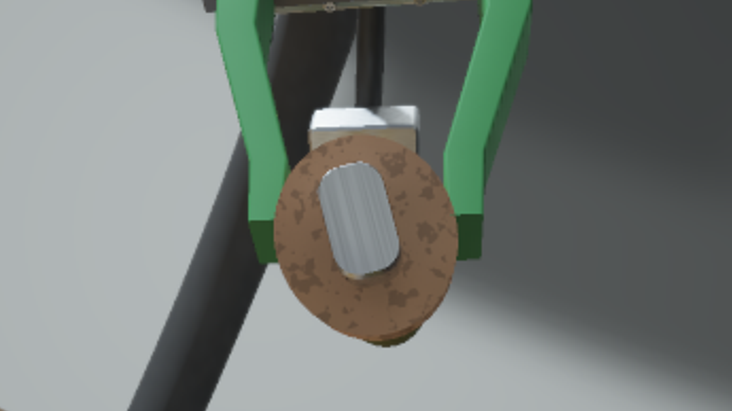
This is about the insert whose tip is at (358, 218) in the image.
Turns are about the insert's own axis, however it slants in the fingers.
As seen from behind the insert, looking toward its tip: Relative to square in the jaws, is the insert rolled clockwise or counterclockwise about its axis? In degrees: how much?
clockwise, 13°
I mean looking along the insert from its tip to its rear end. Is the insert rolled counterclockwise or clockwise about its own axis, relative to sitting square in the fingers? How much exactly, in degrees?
counterclockwise, 13°
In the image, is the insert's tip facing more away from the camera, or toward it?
toward
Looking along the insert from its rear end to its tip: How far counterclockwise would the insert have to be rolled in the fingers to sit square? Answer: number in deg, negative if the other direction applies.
13
